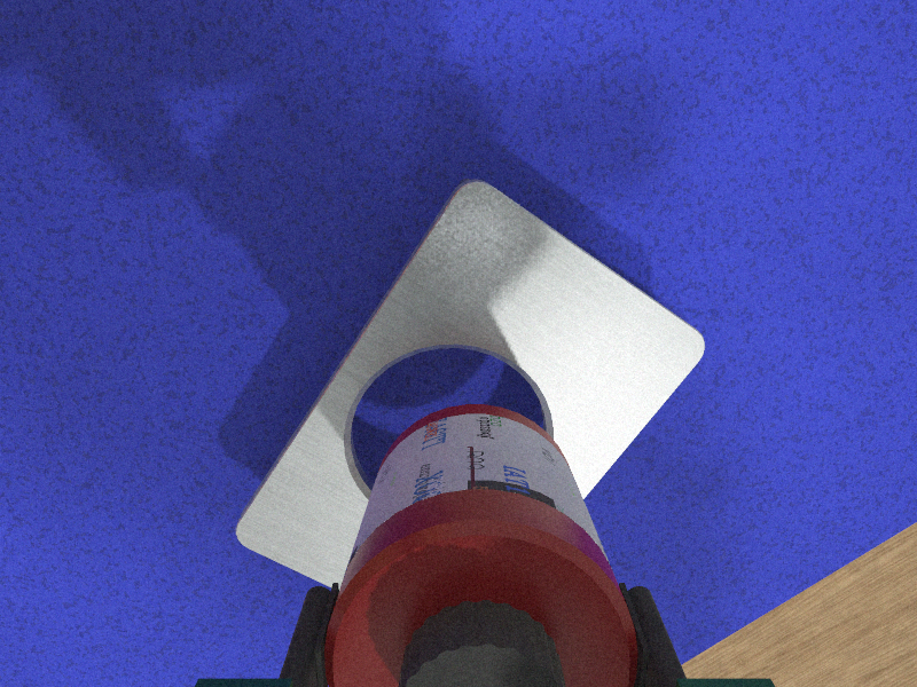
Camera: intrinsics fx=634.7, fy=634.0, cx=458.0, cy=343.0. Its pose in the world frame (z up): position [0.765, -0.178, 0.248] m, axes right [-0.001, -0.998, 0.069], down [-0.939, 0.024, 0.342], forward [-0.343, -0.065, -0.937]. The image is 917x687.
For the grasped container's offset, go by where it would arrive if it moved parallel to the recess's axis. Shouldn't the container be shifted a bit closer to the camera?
Yes
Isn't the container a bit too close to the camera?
No
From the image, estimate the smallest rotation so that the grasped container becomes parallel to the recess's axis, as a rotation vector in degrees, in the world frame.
[4, -8, 0]
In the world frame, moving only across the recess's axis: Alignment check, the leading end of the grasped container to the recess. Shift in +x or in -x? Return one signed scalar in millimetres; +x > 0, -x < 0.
+8.0
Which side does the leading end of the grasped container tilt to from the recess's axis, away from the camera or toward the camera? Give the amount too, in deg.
8.6° away
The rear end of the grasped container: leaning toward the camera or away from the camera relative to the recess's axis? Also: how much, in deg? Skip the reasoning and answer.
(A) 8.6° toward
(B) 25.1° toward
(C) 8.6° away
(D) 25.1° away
A
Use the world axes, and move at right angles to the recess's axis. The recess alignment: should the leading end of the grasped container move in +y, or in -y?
+y
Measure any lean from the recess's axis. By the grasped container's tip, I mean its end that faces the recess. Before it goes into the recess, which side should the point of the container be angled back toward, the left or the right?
It should be angled back toward the left.
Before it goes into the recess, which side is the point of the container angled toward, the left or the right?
It's angled toward the right.
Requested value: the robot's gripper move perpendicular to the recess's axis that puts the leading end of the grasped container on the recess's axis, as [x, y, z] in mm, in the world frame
[8.0, 6.2, 0.0]
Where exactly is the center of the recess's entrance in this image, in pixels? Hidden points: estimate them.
[449, 442]
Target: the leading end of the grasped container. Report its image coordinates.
[474, 497]
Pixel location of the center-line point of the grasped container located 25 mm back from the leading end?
[476, 539]
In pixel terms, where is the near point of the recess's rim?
[436, 351]
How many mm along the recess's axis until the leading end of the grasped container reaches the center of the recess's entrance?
19.3 mm
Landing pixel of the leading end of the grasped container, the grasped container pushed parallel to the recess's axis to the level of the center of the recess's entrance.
[468, 463]
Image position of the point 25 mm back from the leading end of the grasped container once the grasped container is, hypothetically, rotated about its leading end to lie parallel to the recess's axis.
[483, 551]
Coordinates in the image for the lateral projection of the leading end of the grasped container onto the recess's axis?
[453, 474]
